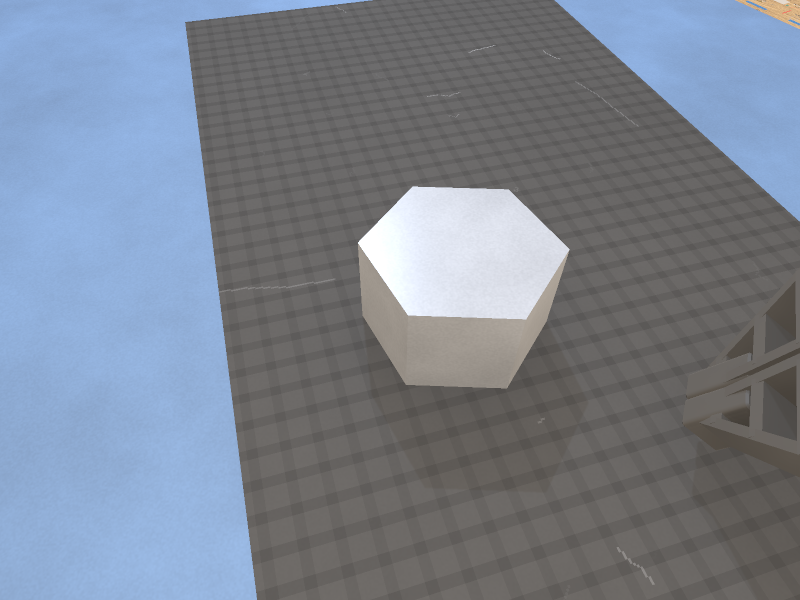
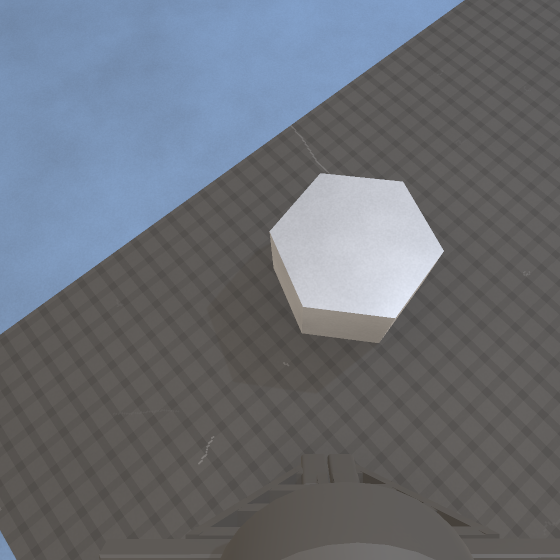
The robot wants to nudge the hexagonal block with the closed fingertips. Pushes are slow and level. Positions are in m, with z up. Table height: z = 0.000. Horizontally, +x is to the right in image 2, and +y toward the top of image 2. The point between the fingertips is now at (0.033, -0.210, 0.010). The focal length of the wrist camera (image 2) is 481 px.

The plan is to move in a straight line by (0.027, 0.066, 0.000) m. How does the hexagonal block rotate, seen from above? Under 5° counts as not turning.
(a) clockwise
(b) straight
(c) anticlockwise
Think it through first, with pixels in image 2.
The push goes from (327, 471) to (392, 279).
In image 2, it goes mostly up.
The center of mass is at (350, 260). Projected to the push's height, it's at (348, 266).
The push's line passes right of the center of mass.
Pushing up, right of the center of mass, turns it counterclockwise.
Answer: c

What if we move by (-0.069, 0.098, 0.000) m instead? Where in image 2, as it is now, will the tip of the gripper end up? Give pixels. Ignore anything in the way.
(146, 210)

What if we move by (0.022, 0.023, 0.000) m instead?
(388, 400)
